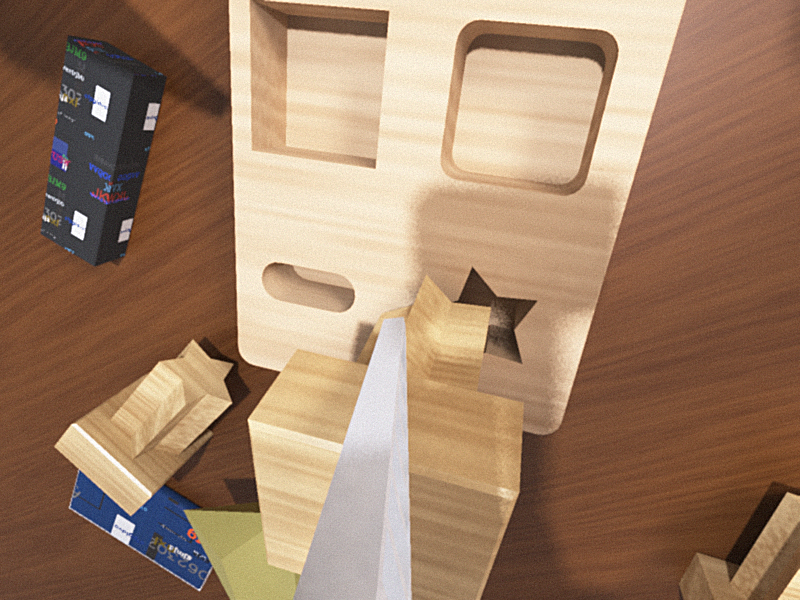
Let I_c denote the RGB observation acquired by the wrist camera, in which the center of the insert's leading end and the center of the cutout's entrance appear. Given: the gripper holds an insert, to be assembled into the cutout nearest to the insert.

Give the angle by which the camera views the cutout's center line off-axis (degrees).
24°
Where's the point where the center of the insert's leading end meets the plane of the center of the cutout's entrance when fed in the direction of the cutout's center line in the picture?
[439, 321]
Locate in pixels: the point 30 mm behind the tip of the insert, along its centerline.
[417, 388]
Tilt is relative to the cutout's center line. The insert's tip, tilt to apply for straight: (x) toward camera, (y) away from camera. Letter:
y
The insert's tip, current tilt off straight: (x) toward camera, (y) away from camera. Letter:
x
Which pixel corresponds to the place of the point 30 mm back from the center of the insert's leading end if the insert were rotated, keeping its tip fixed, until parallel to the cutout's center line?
[417, 371]
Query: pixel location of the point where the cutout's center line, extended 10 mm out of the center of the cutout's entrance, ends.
[477, 336]
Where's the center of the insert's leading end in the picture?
[437, 325]
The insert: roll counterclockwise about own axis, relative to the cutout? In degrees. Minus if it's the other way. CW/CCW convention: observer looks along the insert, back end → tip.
-1
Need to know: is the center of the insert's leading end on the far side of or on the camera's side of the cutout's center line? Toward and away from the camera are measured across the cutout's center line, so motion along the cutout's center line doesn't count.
far side
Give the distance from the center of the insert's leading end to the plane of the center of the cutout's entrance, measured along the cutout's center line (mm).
3.3 mm
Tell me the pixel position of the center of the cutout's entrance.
[481, 323]
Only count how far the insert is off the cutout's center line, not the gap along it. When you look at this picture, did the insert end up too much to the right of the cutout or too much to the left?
left
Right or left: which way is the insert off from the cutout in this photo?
It's off to the left.
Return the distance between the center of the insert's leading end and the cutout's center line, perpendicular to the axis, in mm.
13.6 mm
